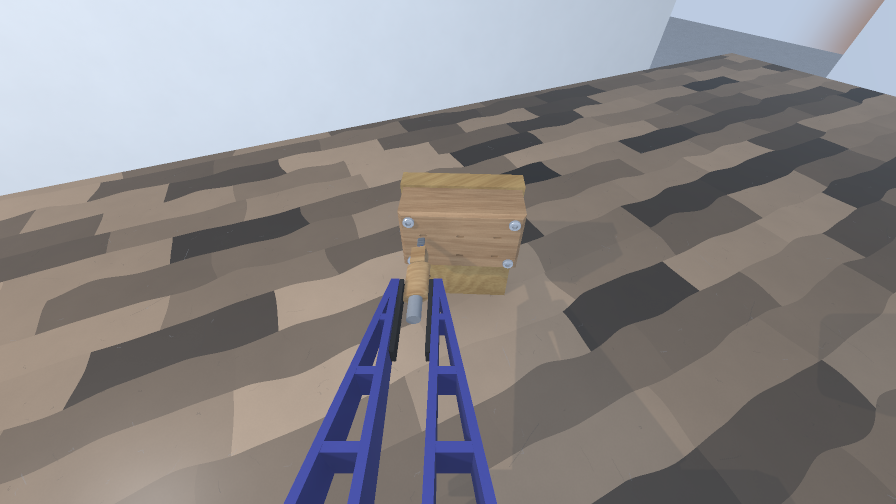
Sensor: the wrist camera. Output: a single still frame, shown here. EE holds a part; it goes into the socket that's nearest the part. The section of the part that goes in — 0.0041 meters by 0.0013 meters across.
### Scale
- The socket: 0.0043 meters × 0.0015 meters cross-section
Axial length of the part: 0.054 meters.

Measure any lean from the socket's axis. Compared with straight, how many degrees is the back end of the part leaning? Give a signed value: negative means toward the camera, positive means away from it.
-5.0°
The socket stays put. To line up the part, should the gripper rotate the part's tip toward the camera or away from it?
Rotate the tip 5.0° toward the camera.
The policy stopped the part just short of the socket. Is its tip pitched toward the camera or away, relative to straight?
Its tip is pitched away from the camera.
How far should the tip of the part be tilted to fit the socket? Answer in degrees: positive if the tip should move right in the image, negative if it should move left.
+1.9°
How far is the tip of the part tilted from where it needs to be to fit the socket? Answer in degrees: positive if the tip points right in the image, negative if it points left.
-1.9°
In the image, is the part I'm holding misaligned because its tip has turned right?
No
